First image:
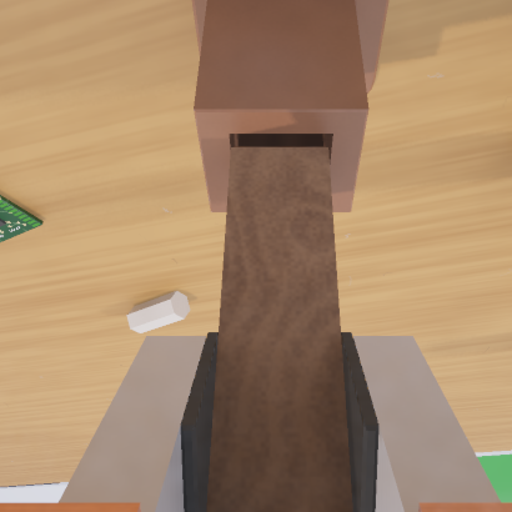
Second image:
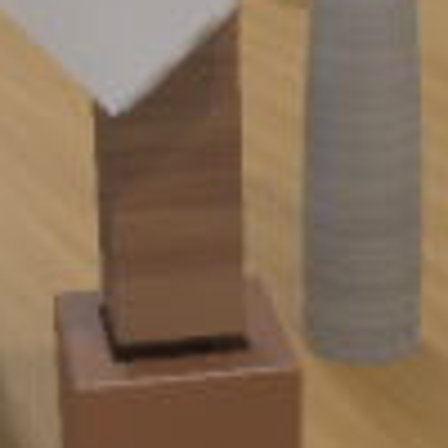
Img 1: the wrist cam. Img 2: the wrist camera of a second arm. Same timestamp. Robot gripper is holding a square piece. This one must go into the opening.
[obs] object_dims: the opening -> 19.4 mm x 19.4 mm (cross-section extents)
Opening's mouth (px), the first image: [281, 167]
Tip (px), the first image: [279, 174]
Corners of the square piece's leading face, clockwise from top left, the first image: [237, 146], [322, 146], [317, 198], [241, 198]
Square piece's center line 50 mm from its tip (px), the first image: [279, 436]
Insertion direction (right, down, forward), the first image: [0.00, -0.81, 0.59]
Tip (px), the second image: [172, 317]
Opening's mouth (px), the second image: [172, 327]
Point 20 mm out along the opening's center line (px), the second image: [168, 197]
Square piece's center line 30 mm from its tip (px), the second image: [165, 119]
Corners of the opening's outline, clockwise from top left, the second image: [96, 305], [227, 293], [251, 350], [113, 363]
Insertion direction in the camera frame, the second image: [0.04, 0.92, 0.39]
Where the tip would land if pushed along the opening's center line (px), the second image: [172, 328]
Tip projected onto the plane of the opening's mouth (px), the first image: [279, 167]
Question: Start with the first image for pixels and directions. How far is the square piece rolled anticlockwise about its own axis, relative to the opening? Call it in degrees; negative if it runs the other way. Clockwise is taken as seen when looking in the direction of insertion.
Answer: 0
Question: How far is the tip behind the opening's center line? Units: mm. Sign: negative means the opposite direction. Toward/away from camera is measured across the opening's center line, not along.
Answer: 0.0
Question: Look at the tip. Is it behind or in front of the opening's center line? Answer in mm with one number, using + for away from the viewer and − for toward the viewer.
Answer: 0.0
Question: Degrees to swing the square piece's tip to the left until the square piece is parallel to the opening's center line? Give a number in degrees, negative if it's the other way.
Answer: 0
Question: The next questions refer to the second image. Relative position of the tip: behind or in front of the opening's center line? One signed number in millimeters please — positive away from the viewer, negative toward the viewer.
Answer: -0.3
